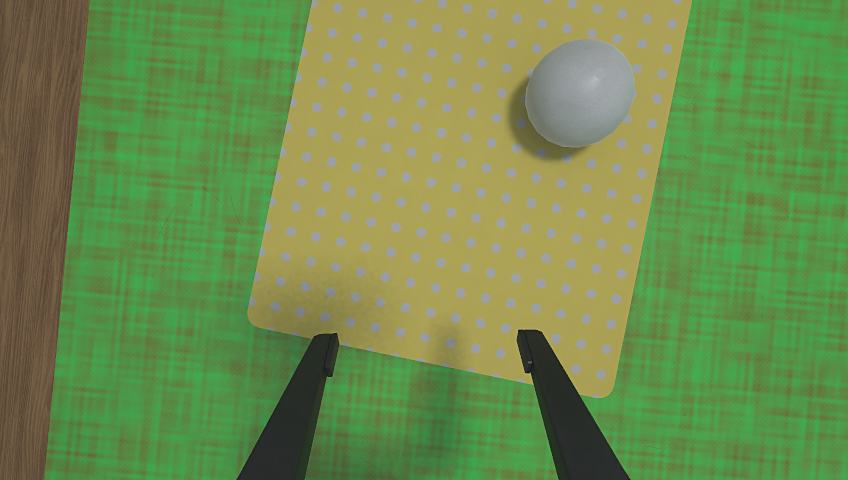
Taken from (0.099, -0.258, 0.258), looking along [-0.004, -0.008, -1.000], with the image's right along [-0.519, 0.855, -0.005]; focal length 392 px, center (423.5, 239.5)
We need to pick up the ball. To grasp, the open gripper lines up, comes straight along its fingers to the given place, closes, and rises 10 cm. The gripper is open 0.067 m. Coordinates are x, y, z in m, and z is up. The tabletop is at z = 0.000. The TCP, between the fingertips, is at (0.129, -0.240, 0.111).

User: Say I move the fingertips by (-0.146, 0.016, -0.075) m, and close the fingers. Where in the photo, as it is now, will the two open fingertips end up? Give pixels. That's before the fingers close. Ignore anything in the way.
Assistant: (524, 100) and (642, 97)

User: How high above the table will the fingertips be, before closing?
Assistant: 0.035 m

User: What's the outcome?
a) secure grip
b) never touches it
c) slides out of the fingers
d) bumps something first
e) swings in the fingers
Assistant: a

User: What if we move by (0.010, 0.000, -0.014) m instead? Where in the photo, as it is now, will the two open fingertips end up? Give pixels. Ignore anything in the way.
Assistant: (333, 351) and (495, 347)

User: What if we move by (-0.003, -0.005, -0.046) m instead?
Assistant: (354, 305) and (490, 302)
